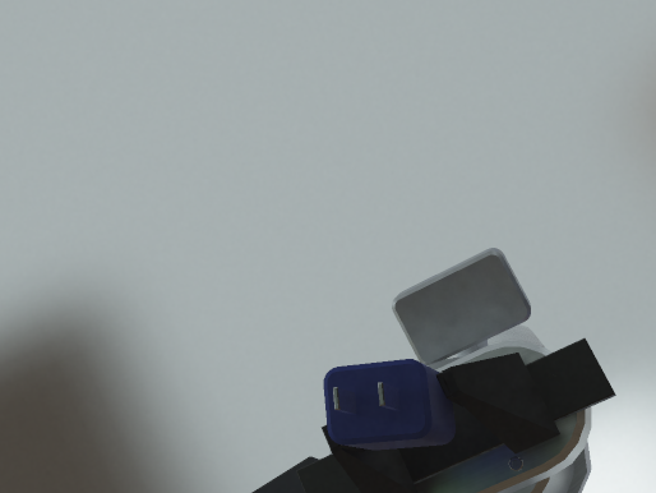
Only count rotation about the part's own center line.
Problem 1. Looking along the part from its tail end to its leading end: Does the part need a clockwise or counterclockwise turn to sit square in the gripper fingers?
clockwise
